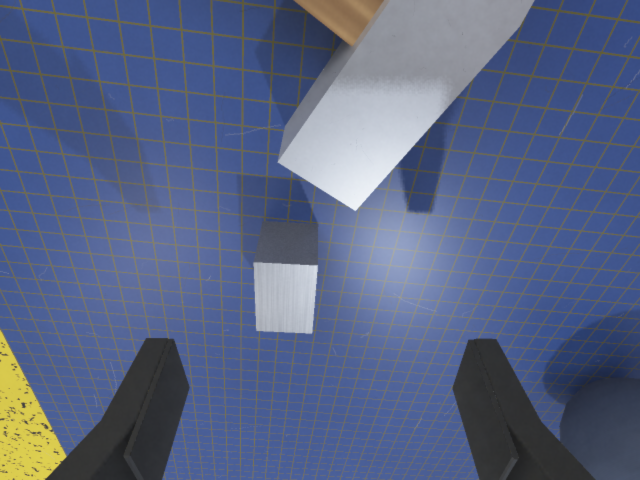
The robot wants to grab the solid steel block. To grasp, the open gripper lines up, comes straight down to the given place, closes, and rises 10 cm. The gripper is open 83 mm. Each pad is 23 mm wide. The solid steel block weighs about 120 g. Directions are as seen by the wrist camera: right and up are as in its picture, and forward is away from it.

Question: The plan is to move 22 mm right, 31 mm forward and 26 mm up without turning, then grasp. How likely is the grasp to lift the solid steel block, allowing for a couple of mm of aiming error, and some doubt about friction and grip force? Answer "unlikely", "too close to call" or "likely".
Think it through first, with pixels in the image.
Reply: Open fingertips: (267, 268) and (487, 268)
Their height above the table: 6 mm
Way in: a finger hits the solid steel block at (261, 323).
Answer: unlikely

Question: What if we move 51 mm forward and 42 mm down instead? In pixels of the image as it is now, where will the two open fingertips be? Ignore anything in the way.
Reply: (223, 424) and (417, 425)

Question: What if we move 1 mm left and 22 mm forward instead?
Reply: (202, 344) and (435, 345)

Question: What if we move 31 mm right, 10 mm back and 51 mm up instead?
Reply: (284, 188) and (585, 189)

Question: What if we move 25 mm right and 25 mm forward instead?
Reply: (276, 342) and (505, 342)

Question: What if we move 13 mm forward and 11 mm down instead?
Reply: (196, 384) and (445, 384)
